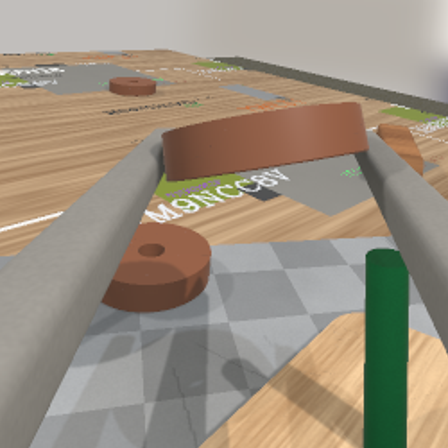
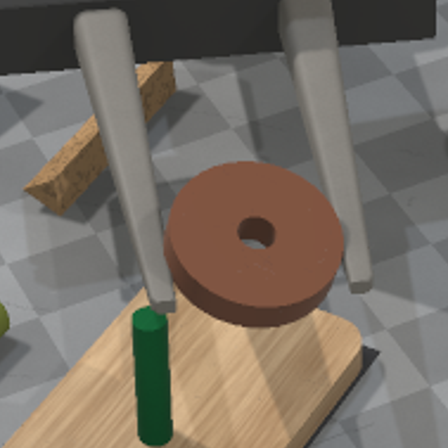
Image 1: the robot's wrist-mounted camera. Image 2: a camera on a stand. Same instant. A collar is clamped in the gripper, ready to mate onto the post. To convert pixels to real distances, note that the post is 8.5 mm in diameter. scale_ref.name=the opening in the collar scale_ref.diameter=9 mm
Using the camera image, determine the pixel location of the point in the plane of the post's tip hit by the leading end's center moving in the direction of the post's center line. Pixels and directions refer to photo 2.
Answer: (250, 311)
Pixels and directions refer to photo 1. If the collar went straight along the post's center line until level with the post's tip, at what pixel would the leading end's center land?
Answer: (268, 253)
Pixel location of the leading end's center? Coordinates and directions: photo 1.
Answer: (268, 165)
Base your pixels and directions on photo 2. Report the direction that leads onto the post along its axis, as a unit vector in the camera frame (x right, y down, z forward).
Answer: [-0.04, 0.75, 0.66]
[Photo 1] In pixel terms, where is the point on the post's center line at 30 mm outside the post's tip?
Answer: (389, 106)
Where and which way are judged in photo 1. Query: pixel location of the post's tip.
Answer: (387, 257)
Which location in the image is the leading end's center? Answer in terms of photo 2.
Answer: (249, 255)
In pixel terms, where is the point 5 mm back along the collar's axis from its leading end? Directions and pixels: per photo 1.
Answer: (265, 140)
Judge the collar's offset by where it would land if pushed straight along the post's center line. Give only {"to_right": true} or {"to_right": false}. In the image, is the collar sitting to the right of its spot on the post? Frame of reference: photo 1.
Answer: {"to_right": false}
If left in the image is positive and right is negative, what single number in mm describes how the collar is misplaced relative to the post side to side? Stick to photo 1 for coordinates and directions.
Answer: +23.7 mm
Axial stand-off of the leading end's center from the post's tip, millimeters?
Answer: 17.8 mm
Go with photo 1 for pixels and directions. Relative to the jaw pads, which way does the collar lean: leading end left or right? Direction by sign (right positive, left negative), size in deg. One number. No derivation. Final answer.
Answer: +9.1
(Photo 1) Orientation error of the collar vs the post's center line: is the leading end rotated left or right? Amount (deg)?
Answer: Right, 10.9 degrees
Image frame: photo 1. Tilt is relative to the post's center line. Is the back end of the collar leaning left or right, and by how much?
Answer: Left, 10.9°
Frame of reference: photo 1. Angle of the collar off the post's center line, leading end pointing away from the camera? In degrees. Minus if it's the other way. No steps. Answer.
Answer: -13.7
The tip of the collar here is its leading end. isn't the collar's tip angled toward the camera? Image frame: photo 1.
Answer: yes
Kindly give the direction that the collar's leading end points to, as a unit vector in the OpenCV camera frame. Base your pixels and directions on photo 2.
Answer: [-0.24, 0.57, 0.79]
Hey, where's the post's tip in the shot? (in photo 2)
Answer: (149, 318)
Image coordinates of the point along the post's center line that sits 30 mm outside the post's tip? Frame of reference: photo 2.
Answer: (144, 221)
